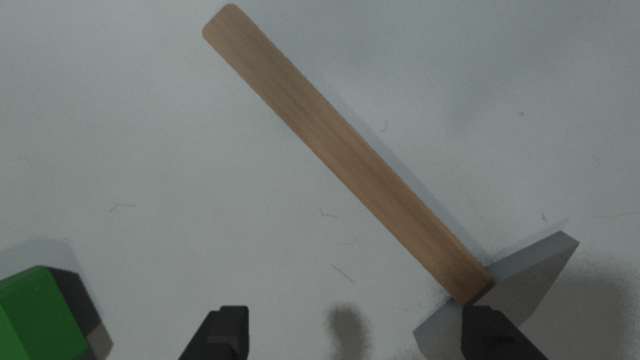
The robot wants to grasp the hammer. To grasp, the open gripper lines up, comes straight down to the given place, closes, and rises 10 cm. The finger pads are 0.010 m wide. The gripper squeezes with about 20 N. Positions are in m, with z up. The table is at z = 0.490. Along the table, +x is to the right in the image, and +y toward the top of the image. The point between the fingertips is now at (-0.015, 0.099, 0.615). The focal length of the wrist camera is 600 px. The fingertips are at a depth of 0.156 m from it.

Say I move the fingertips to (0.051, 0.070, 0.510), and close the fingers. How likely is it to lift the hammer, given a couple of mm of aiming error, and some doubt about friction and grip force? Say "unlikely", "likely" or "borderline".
borderline

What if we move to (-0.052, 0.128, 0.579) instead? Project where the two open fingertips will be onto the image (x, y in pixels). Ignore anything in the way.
(139, 192) and (317, 192)

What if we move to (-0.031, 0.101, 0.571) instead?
(215, 269) and (382, 269)

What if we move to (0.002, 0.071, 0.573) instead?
(315, 358) and (479, 357)

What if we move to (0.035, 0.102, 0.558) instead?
(408, 253) and (563, 253)

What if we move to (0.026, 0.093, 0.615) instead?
(406, 350) and (616, 350)

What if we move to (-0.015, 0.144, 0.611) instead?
(247, 153) and (464, 154)

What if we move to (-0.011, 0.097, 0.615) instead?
(265, 332) and (477, 332)

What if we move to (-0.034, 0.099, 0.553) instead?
(216, 257) and (369, 257)
